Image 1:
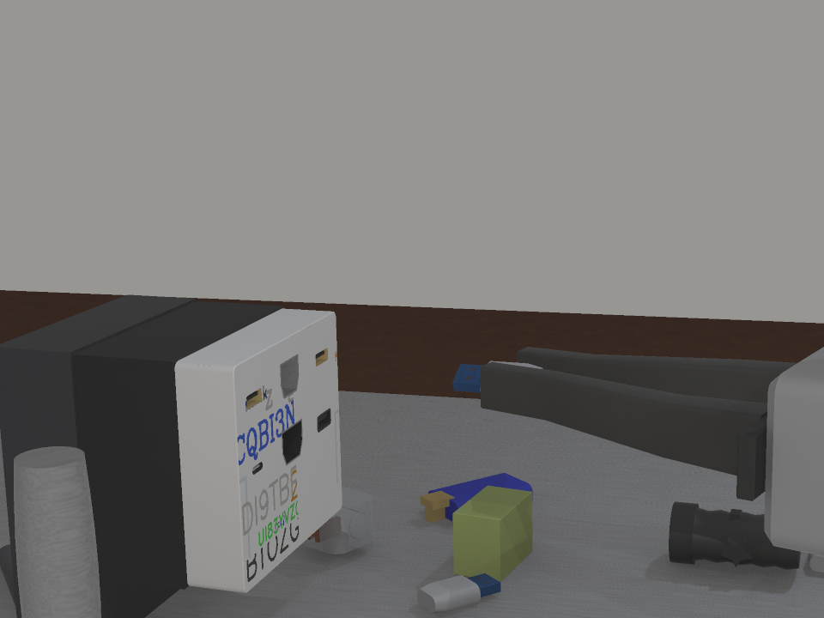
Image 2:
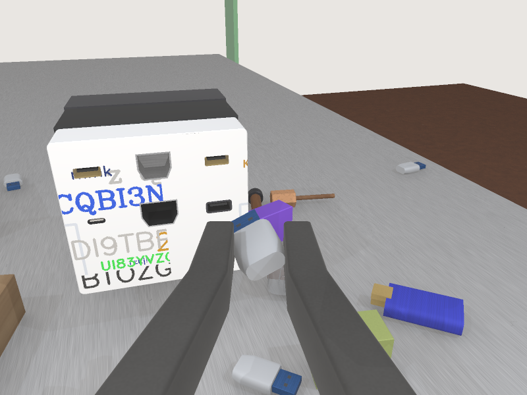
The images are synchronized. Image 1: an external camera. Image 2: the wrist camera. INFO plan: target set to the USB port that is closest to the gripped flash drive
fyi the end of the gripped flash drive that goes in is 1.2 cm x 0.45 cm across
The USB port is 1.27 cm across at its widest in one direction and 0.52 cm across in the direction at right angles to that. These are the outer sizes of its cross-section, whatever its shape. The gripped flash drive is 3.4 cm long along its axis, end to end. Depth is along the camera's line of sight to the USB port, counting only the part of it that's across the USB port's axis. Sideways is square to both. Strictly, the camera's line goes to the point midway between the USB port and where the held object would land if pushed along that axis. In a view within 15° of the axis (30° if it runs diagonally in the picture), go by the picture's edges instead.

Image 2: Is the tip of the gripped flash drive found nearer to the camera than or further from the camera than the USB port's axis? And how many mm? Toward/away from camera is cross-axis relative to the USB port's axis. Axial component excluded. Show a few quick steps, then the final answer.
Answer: Image 2: leading end at x=243, y=219, USB port at x=216, y=160
Image 1: leading end at x=457, y=377, USB port at x=321, y=357
Let g be the gap along the axis, d the offset away from image 2's camera, and s the offset to the right in image 2
s ≈ -0.7 mm
In image 2 it looks 26.4 mm out along the axis: 0.38 g + 0.93 d = 26.4
In image 1 it looks 54.5 mm out along the axis: 0.92 g + 0.23 d + 0.31 s = 54.5
Solving: g = 58.3 mm, d = 4.6 mm
So: Further, 4.6 mm
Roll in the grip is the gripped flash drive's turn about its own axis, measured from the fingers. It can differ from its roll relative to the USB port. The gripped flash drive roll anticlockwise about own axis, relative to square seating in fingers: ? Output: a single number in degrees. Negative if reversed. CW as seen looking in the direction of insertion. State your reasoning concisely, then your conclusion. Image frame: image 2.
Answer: Across its leading end, its midline runs from x=230, y=226 to x=256, y=212
Square in the fingers, that would run from x=229, y=221 to x=257, y=217
So it's rolled about 24° anticlockwise
So: 24
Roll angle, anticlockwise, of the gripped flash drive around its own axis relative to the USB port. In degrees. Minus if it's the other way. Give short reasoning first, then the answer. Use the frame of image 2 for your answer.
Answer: Across its leading end, its midline runs from x=230, y=226 to x=256, y=212
Matched to the USB port, that would run from x=229, y=221 to x=257, y=217
So it's rolled about 24° anticlockwise
So: 24
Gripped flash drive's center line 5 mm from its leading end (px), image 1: x=469, y=378
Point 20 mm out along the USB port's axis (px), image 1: x=366, y=360
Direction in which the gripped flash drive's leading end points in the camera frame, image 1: [-0.94, -0.05, 0.34]
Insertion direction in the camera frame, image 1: [-0.94, -0.05, 0.34]
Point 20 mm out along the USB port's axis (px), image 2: x=223, y=174
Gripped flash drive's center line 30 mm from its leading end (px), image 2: x=262, y=259
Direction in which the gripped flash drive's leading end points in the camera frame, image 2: [-0.26, -0.41, 0.88]
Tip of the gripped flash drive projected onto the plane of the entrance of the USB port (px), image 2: x=219, y=168
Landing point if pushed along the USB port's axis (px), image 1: x=323, y=367
